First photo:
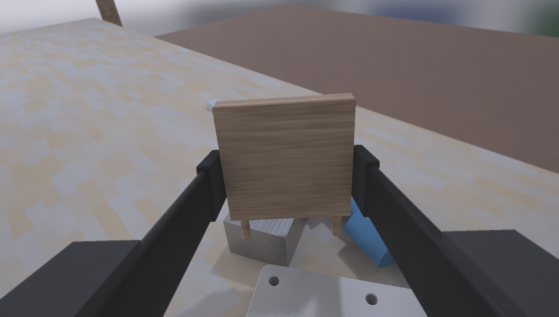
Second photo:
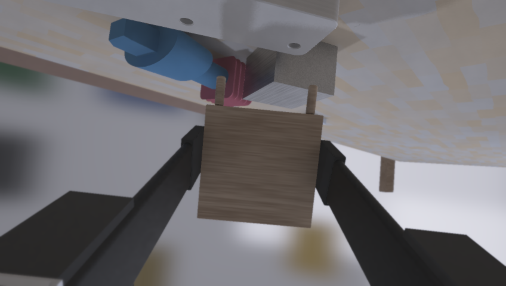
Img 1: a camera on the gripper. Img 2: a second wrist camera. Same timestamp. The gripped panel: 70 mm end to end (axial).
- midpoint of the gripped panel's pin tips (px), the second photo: (267, 81)
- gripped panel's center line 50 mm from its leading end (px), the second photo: (257, 181)
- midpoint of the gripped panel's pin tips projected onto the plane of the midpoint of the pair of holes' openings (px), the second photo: (269, 59)
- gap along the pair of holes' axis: 11 mm
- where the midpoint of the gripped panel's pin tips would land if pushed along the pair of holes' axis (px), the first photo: (291, 249)

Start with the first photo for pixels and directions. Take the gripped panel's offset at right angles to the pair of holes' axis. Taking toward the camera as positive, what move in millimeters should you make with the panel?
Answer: 22 mm

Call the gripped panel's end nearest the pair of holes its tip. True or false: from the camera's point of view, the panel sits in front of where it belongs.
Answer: False

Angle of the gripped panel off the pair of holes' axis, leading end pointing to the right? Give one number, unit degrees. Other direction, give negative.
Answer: 1
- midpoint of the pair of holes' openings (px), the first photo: (321, 289)

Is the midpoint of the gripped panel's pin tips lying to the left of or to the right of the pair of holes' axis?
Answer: left

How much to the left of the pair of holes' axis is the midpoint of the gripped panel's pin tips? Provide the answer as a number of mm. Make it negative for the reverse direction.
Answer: 14
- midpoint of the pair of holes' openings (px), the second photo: (242, 34)

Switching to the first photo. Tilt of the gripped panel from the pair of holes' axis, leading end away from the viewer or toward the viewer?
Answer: toward

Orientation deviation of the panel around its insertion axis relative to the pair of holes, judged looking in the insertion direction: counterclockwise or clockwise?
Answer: counterclockwise

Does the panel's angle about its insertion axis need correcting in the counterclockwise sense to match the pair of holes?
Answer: No.
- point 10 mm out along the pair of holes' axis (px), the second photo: (240, 58)
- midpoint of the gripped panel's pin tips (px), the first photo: (291, 236)
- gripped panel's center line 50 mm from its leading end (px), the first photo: (285, 145)
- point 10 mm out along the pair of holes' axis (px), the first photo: (321, 277)
